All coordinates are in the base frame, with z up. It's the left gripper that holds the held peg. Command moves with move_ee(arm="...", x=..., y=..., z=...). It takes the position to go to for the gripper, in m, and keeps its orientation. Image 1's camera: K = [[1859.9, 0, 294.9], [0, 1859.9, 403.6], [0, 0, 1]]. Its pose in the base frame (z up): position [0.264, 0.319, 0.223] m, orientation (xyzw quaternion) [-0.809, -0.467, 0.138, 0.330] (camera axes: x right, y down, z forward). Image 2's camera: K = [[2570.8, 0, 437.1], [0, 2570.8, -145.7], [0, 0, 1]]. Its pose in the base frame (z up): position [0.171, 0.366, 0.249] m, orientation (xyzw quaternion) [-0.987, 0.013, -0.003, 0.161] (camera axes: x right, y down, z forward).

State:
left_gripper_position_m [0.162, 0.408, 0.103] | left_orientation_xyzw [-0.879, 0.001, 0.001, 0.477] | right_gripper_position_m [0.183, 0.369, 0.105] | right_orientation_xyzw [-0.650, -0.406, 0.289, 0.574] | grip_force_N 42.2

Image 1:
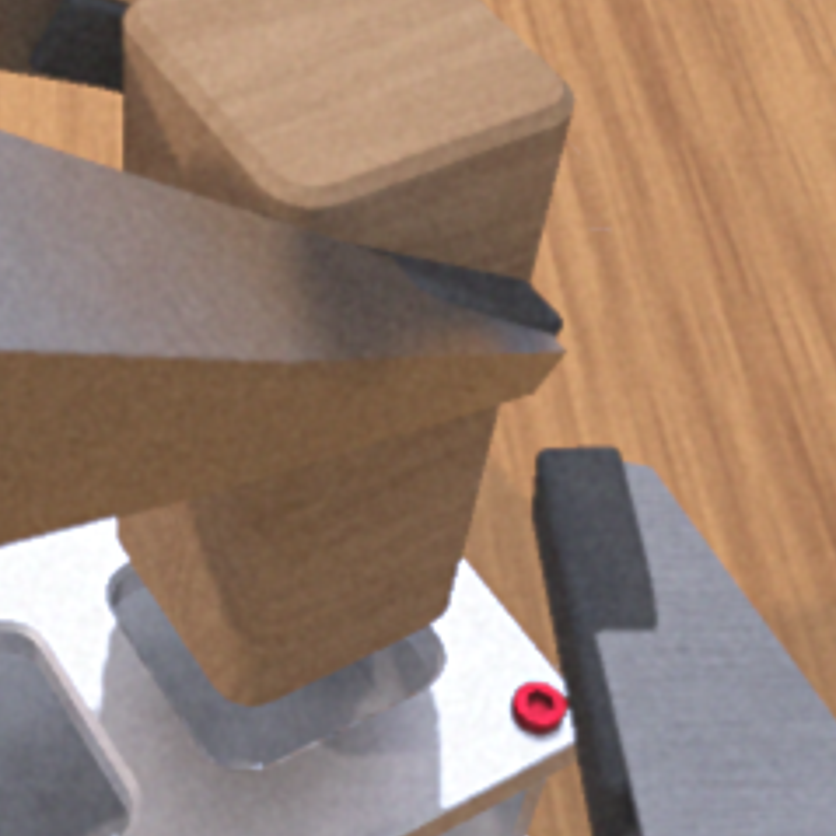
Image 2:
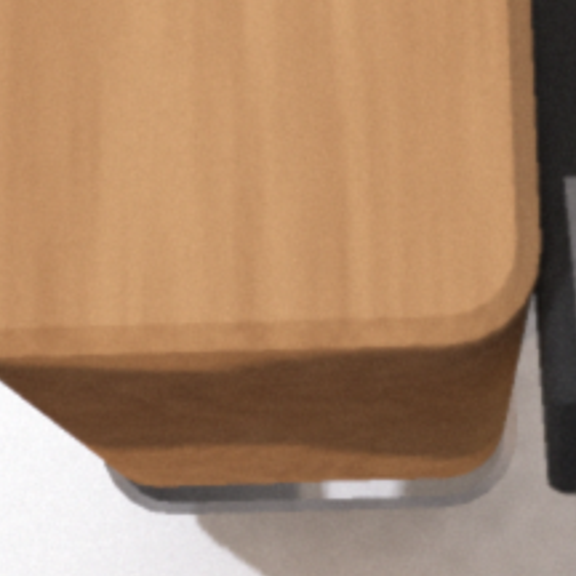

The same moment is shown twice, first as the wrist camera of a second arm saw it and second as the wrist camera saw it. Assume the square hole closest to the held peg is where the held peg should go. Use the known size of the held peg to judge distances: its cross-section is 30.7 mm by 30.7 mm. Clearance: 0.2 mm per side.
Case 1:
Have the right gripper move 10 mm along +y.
move_ee(arm="right", x=0.183, y=0.379, z=0.105)
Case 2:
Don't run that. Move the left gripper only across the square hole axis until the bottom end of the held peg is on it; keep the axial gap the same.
move_ee(arm="left", x=0.162, y=0.408, z=0.103)
